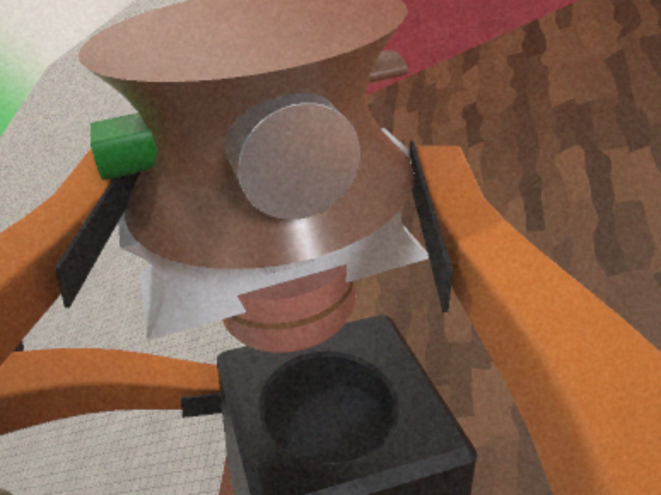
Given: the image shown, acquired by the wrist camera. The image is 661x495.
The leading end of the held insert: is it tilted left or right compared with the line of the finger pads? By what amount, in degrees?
right, 6°
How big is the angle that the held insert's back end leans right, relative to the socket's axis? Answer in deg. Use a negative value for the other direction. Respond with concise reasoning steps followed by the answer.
Leading end at [288, 305]
50 mm back along its center line: [245, 33]
If it were straight, that would be at [278, 31]
The difference has a component of 33.9 px left
At about 6.99 px/mm, that's 33.9 / 6.99 = 4.8 mm
Its back end leans asin(4.8 / 50) = 6° that way, so its leading end points right
=> -6
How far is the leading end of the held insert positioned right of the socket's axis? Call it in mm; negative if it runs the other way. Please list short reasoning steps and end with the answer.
Leading end at [288, 305], socket at [328, 402]
Gap along the axis ≈ 24.4 mm
Pushed straight in, it lands at [292, 402]
Its miss has a component of 36.5 px left
Scale that way ≈ 5.09 px/mm
Offset = 36.5 / 5.09 = 7.2 mm
=> -7.2
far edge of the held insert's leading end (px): [289, 266]
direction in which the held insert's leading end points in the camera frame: [0.12, 0.89, 0.44]
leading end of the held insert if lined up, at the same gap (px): [328, 304]
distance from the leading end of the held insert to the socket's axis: 7.2 mm
